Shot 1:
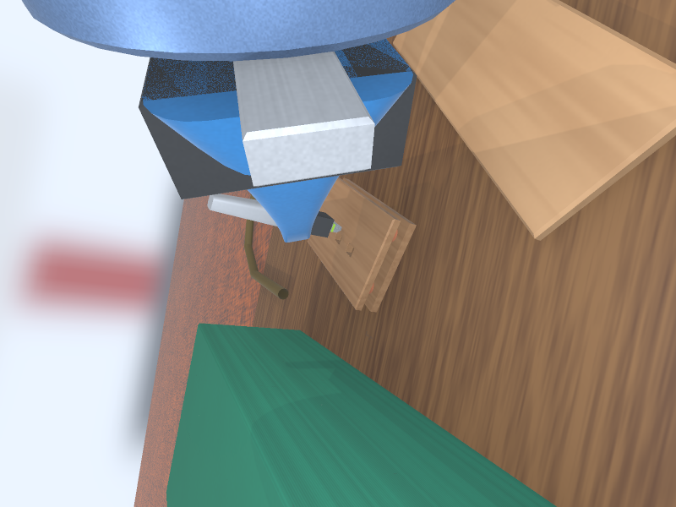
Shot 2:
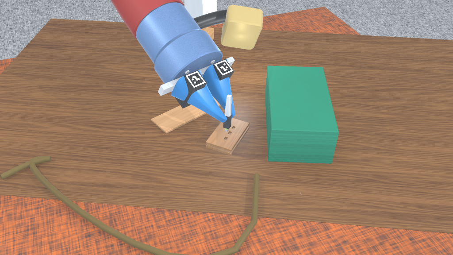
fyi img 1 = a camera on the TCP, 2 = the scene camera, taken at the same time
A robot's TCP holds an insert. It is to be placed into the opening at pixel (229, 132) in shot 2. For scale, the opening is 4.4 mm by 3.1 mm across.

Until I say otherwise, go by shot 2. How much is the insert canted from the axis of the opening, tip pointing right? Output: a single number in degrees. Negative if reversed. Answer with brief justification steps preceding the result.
Tip at (226, 131)
30 mm back along its center line: (228, 106)
If it were straight, that would be at (227, 108)
The difference has a component of 1.2 px right
At about 1.0 px/mm, that's 1.2 / 1.0 = 1.2 mm
Its back end leans asin(1.2 / 30) = 2° that way, so its tip points left
So: -2
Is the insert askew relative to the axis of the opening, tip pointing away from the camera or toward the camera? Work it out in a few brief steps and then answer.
If it were straight, the insert would be seen about 50° from end-on
It's seen about 57° from end-on
Its back end leans 57 - 50 = 7° away from the camera, so its tip points toward the camera
So: Toward
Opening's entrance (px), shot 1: (338, 237)
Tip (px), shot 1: (340, 227)
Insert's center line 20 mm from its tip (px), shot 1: (286, 216)
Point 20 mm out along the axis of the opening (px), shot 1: (282, 225)
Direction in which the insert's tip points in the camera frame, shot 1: [0.81, 0.12, 0.58]
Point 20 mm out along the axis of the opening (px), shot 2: (230, 117)
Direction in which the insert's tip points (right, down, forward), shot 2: [-0.05, 0.84, 0.53]
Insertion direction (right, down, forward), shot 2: [-0.01, 0.77, 0.64]
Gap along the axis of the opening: 0.7 mm
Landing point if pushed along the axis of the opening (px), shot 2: (226, 131)
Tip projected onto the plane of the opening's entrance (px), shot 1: (342, 228)
